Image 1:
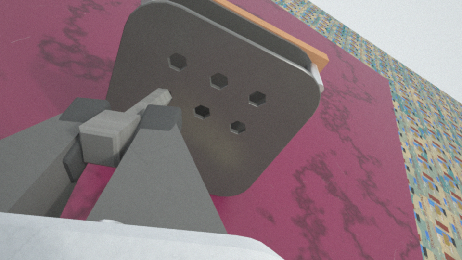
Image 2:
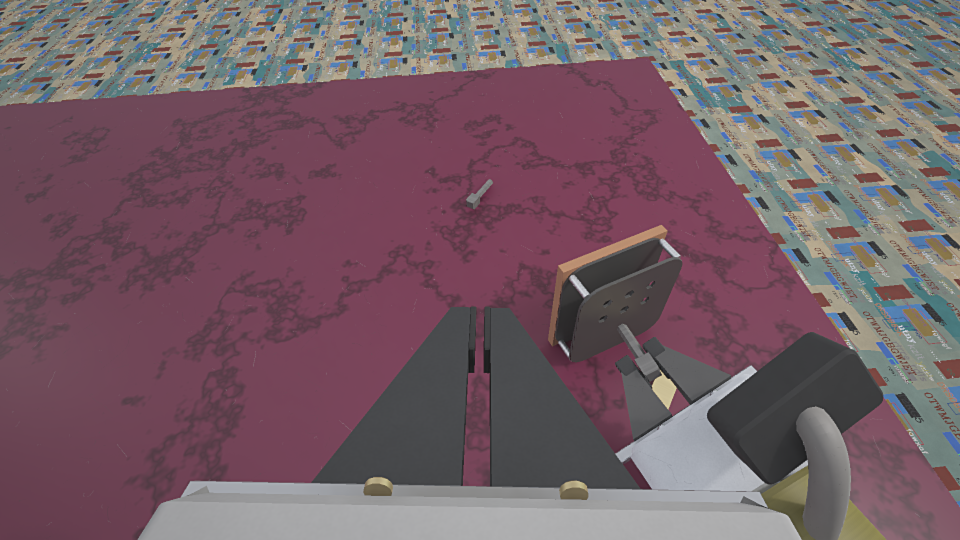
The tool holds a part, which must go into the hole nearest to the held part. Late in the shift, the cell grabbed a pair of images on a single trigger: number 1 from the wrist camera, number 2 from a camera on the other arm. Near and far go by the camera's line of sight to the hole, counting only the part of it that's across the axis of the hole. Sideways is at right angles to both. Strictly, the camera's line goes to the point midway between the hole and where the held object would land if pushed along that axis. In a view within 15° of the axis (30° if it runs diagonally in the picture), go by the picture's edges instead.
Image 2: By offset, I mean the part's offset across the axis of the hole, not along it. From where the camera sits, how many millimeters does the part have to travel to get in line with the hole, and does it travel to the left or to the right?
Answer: 2.5 mm, to the right
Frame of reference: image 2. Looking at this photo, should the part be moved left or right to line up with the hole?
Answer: It should be moved right.
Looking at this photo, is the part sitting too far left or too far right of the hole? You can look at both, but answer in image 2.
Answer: It's sitting too far left.
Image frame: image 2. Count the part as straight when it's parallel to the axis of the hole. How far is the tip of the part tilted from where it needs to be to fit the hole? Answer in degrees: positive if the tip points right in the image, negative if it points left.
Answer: +4°
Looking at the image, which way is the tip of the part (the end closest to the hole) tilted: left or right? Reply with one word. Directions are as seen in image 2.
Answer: right
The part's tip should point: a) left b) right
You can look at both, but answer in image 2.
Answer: a
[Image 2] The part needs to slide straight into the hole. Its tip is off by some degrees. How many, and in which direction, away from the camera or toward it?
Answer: 17 degrees, away from the camera.
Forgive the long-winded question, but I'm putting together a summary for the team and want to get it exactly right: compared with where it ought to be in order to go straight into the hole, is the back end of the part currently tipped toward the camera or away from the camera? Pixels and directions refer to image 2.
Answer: Toward
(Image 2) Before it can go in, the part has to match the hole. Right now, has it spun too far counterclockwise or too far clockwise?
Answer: counterclockwise
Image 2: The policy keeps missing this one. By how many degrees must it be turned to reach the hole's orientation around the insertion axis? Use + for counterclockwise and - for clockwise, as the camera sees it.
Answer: -22°
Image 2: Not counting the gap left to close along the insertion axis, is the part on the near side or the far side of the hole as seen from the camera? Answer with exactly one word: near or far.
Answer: far
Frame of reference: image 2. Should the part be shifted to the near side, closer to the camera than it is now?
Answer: Yes
